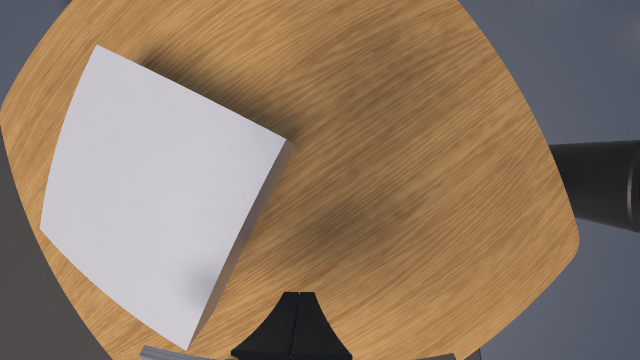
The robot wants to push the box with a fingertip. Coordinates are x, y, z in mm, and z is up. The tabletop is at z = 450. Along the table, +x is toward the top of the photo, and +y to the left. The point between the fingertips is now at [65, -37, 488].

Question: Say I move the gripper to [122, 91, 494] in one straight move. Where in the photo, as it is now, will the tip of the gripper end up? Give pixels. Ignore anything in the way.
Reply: [67, 173]

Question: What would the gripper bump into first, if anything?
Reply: The box

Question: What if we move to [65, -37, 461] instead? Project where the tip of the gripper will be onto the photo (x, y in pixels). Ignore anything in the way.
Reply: [302, 274]

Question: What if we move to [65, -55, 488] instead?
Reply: [340, 297]
